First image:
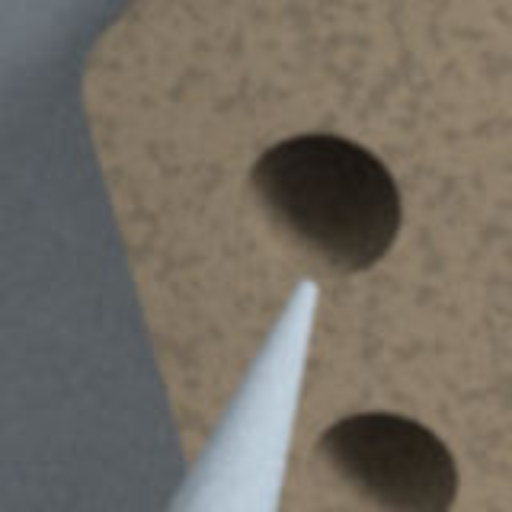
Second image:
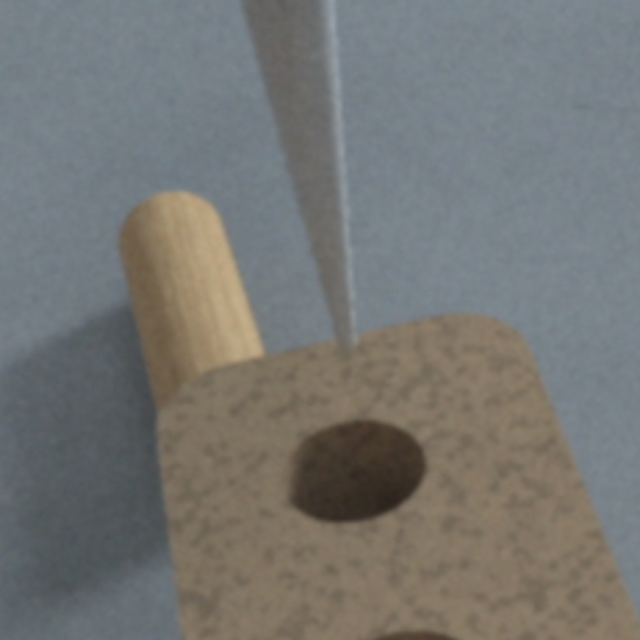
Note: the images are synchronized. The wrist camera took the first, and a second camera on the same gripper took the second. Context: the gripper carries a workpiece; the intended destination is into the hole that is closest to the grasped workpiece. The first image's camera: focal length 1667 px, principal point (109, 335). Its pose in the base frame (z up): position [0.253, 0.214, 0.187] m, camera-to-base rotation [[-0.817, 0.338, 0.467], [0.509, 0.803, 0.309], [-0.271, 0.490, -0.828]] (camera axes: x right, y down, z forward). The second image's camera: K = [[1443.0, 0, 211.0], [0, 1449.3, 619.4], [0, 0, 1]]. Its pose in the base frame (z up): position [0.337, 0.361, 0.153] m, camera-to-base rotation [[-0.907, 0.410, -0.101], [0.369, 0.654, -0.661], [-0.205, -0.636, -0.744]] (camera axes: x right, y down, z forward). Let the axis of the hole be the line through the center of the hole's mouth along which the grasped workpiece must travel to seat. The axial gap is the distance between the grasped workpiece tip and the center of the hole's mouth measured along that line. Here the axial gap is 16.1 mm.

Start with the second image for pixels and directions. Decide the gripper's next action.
It's lined up and straight, so push it straight in.
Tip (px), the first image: (306, 289)
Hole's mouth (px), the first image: (320, 207)
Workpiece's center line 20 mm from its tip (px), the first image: (258, 419)
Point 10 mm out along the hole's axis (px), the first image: (301, 257)
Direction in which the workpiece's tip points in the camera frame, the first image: [0.27, -0.49, 0.83]
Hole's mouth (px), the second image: (353, 470)
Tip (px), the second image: (346, 342)
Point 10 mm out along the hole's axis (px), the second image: (339, 395)
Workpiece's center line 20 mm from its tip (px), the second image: (313, 150)
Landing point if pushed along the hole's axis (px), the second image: (367, 467)
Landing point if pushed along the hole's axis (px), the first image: (337, 206)
